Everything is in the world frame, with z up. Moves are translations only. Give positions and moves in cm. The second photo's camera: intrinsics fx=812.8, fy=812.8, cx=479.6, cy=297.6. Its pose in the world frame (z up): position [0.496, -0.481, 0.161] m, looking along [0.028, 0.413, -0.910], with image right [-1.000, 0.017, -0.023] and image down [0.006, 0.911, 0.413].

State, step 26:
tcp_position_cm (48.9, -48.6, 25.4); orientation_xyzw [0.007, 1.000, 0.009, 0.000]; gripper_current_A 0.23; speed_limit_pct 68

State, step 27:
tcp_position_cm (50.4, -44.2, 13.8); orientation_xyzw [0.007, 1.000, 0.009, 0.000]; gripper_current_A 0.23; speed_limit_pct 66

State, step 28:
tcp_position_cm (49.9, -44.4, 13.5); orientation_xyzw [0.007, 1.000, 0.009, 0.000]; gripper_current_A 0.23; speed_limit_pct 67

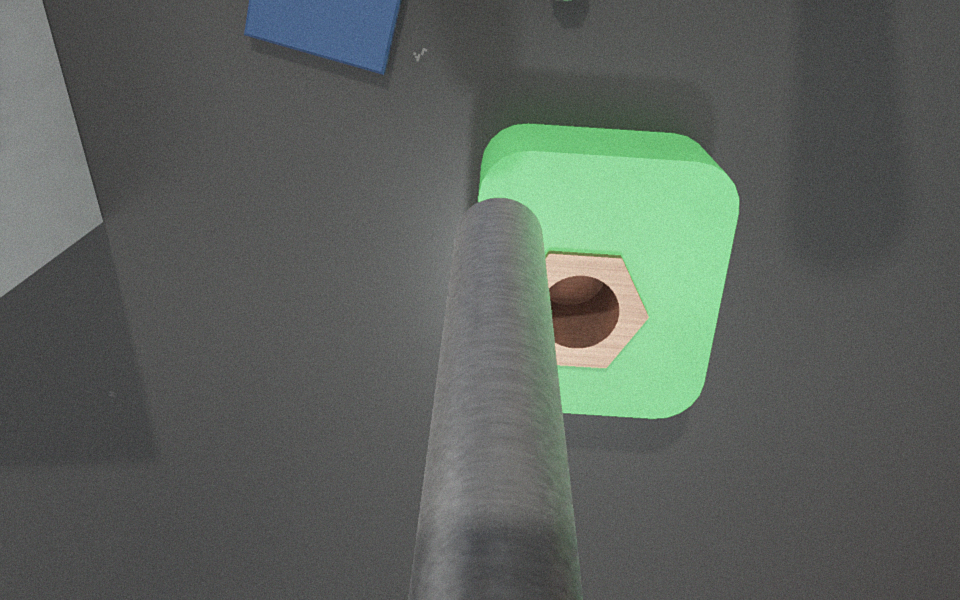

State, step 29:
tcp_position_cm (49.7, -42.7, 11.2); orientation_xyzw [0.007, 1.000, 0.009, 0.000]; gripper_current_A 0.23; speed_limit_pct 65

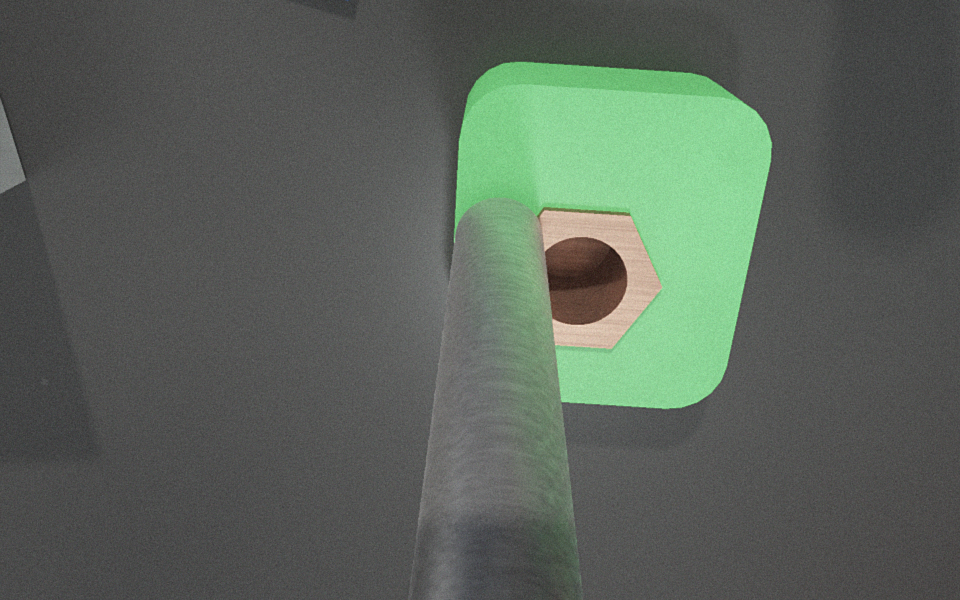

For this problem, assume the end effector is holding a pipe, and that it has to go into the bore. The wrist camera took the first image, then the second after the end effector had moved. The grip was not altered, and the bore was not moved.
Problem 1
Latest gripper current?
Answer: 0.23 A

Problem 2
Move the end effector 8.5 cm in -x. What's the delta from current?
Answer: (-8.5, 0.0, 0.0)

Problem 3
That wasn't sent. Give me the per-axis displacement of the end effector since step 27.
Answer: (-0.7, 1.5, -2.6)
